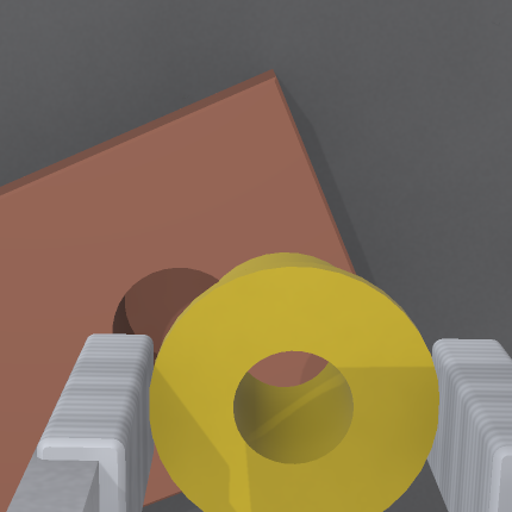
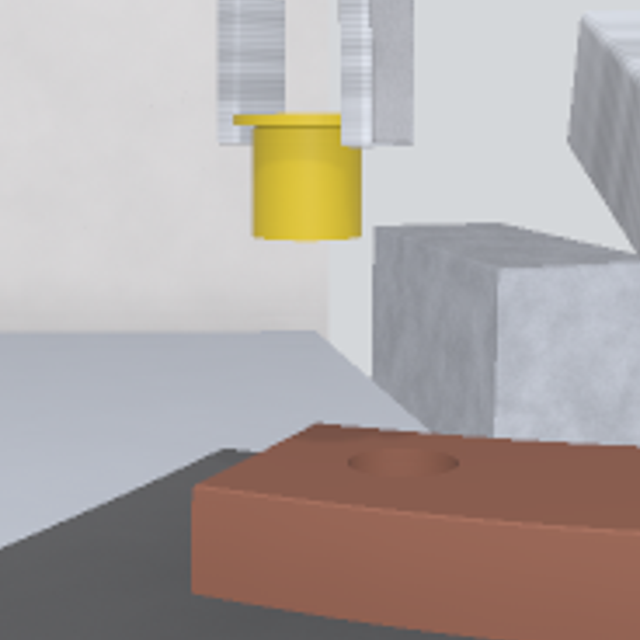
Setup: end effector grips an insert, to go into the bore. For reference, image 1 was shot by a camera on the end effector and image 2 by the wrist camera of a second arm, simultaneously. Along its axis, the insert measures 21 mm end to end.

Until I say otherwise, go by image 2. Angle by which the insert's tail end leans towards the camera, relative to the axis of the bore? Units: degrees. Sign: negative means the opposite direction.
0

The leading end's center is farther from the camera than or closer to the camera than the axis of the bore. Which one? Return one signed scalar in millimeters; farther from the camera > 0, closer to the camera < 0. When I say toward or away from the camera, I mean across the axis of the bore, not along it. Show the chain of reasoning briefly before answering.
Image 2: leading end at (306, 235), bore at (403, 462)
Image 1: leading end at (284, 339), bore at (180, 333)
Let g be the gap along the axis, d the offset away from image 2's camera, and s the offset to the right in image 2
s ≈ -17.6 mm
In image 2 it looks 39.4 mm out along the axis: 0.97 g + 0.26 d + 0.01 s = 39.4
In image 1 it looks 11.2 mm across the axis (right is positive): 0.82 d - 0.58 s = 11.2
Solving: g = 40.5 mm, d = 1.2 mm
So: 1.2

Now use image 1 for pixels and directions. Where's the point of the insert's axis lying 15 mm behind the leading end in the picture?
(290, 385)

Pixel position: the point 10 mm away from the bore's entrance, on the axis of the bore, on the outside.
(176, 354)

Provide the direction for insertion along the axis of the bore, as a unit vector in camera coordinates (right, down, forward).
[0.04, -0.26, 0.96]

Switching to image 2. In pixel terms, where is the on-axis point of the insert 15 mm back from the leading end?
(307, 150)

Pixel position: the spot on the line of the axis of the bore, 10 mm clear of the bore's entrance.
(404, 408)

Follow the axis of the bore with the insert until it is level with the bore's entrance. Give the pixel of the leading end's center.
(303, 459)

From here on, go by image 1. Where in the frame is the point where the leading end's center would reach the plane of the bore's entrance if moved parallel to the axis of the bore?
(274, 258)
